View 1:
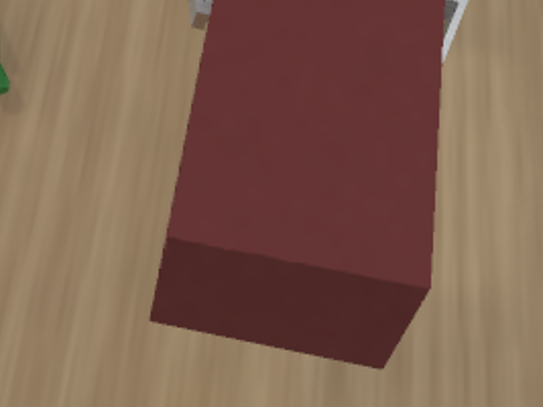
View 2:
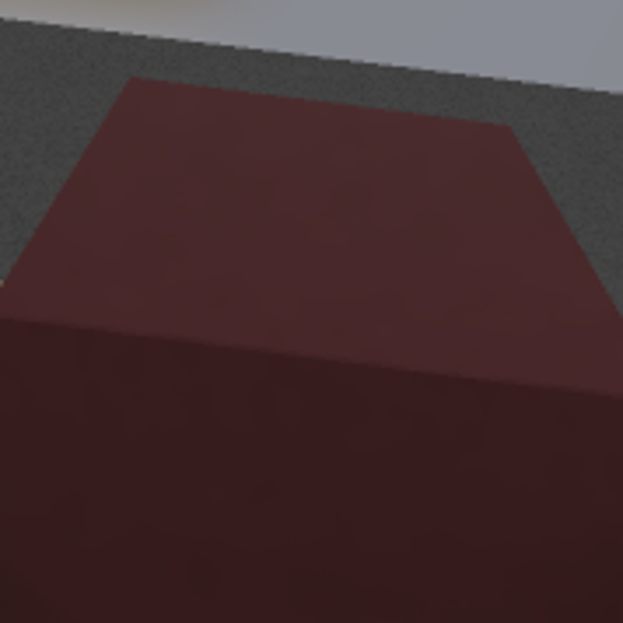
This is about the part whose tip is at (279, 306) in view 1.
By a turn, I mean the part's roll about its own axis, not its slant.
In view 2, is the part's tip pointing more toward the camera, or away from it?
Away
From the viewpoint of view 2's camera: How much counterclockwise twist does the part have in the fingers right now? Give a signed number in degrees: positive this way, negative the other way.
-7
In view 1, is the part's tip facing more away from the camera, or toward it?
Toward
